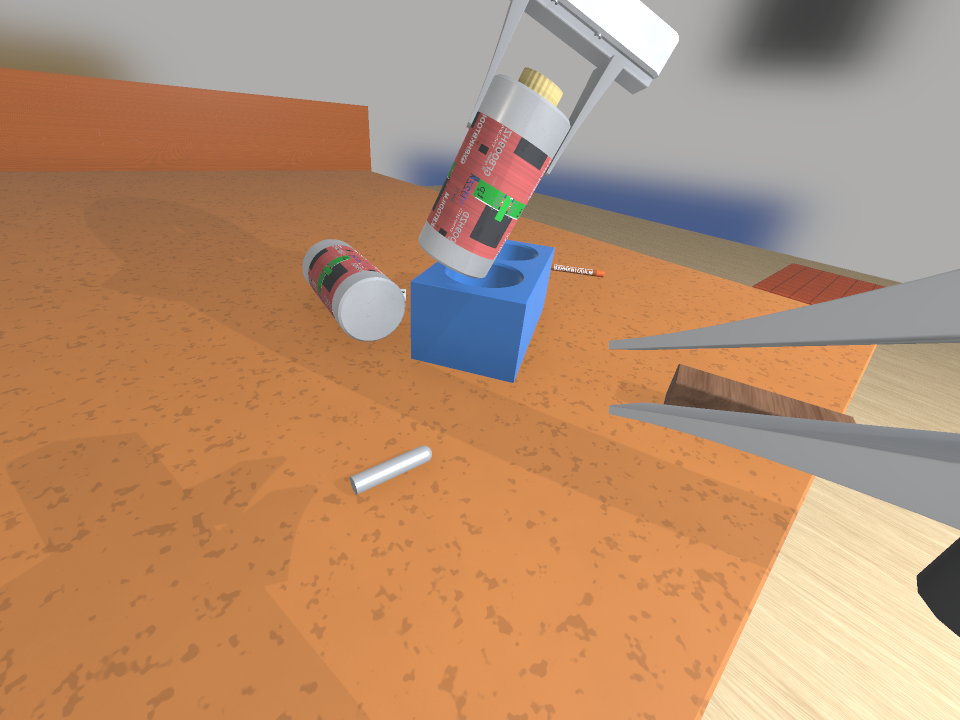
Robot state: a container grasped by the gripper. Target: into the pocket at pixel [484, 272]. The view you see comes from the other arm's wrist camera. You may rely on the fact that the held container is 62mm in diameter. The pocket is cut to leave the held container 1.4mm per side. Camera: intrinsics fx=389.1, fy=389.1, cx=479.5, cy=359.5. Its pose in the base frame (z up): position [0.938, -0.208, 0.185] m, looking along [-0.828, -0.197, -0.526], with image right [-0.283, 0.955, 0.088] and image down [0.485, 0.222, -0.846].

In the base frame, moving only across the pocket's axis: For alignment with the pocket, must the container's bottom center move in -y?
no
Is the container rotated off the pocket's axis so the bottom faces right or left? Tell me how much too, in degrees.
left, 24°
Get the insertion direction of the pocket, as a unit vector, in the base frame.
[0.00, 0.00, -1.00]
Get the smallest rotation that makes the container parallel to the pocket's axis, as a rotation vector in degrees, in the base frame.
[22, 10, 0]
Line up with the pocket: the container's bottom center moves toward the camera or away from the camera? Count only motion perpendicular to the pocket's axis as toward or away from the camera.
away
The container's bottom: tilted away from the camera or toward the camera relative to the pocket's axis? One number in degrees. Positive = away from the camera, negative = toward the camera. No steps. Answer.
-4
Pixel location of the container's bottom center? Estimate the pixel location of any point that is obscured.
(451, 259)
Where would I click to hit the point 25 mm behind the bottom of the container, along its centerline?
(466, 231)
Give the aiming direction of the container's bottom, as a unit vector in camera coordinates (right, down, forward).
[-0.48, 0.77, 0.41]
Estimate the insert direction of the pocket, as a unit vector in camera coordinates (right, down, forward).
[-0.09, 0.85, 0.53]
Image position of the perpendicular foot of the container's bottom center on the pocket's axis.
(486, 258)
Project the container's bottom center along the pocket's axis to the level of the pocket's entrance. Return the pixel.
(451, 274)
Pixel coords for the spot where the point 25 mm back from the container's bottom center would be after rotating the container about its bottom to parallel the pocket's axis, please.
(453, 227)
